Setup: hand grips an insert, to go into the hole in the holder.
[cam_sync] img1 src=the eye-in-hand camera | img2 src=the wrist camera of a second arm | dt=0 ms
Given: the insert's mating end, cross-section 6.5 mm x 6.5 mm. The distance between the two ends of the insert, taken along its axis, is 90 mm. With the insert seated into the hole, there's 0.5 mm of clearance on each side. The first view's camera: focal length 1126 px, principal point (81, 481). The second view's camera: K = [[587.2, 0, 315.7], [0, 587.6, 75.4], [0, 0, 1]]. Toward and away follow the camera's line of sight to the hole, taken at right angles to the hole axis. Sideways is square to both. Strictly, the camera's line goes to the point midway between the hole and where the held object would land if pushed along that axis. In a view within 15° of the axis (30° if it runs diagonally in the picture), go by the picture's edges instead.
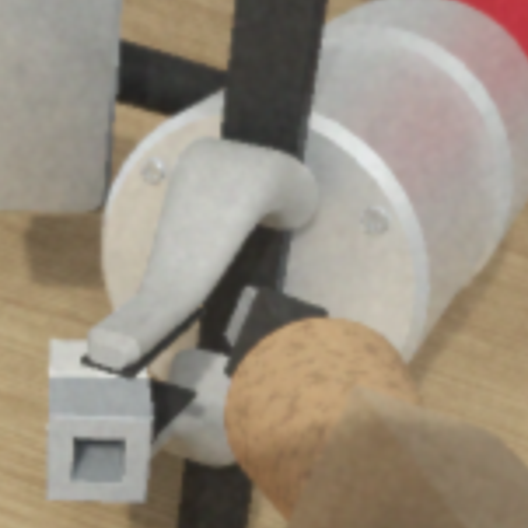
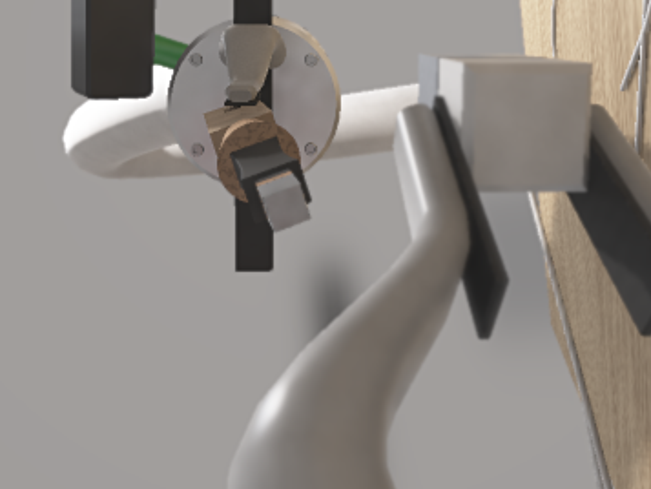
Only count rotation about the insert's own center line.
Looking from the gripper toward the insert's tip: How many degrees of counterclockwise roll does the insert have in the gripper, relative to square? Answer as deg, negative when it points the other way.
-17.6
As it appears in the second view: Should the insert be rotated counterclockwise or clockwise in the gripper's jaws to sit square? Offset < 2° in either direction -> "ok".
clockwise
